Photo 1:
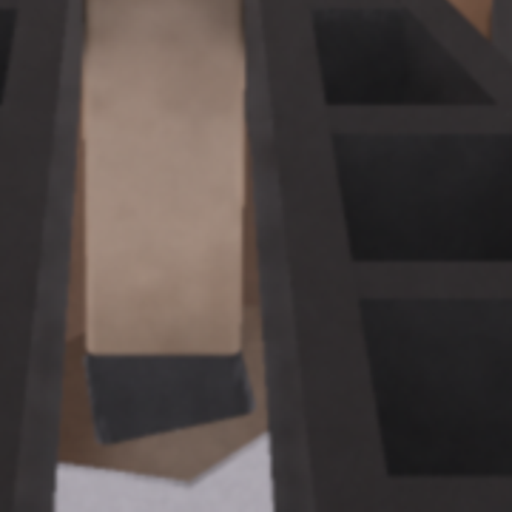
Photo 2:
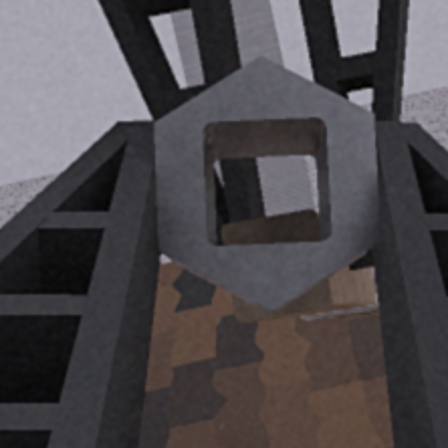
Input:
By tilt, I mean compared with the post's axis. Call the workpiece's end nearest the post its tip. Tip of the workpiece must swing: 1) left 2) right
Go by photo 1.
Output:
2

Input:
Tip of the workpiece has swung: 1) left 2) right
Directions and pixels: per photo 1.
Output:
1

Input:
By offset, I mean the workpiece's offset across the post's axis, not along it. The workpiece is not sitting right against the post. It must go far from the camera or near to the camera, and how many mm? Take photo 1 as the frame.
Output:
Far from the camera, by 7.2 mm.
